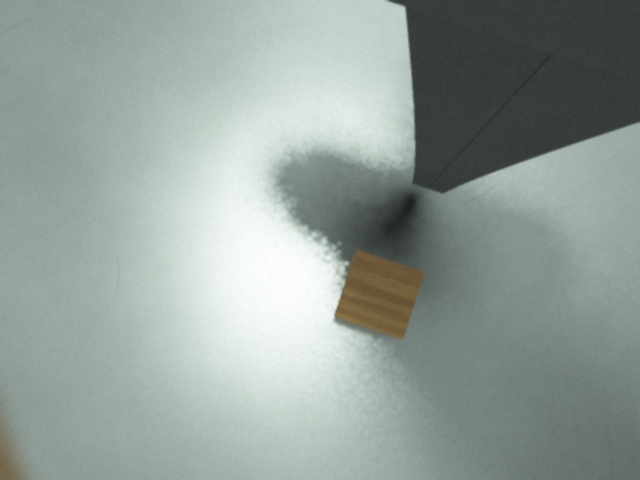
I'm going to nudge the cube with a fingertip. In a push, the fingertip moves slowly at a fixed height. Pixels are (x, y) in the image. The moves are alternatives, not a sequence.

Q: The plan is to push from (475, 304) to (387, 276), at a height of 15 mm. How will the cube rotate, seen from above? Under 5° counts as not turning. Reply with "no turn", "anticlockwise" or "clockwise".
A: anticlockwise

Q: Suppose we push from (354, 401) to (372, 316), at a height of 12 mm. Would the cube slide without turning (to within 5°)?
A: Yes

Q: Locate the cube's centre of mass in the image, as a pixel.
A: (376, 295)

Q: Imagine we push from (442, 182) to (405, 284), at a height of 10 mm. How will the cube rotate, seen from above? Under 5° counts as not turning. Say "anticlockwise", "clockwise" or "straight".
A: clockwise

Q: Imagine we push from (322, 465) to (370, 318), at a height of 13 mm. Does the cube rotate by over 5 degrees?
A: No.

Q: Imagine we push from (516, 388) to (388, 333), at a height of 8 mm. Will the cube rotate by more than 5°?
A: Yes

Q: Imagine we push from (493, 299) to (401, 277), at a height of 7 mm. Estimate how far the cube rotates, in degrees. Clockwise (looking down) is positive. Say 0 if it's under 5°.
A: -20

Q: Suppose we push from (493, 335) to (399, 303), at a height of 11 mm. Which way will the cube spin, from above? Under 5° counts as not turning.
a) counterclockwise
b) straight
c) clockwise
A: b

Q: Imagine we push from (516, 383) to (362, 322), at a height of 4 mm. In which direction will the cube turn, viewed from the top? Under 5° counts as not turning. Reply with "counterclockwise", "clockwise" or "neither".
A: clockwise
